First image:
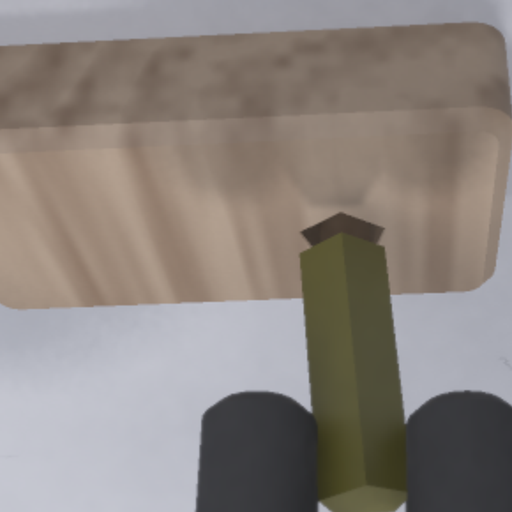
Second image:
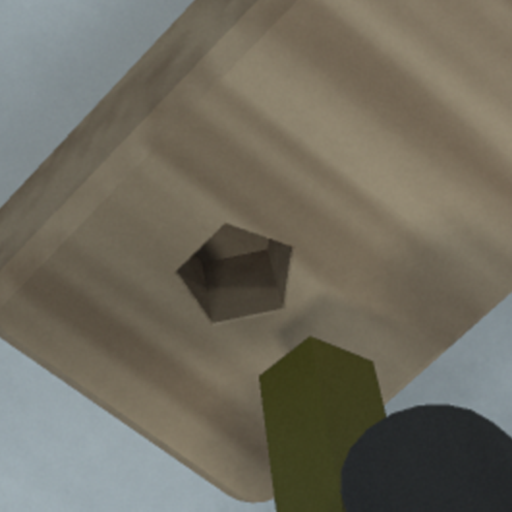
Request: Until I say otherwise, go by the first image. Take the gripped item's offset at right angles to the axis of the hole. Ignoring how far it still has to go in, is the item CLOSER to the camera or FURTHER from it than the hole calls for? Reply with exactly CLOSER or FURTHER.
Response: CLOSER

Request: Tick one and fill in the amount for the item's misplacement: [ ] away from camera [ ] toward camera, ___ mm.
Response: Toward camera, 8 mm

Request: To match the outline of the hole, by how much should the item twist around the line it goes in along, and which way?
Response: Anticlockwise, 3°.

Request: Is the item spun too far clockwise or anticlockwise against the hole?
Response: clockwise

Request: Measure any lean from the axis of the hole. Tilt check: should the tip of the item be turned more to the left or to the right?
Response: right

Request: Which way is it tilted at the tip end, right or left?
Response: left
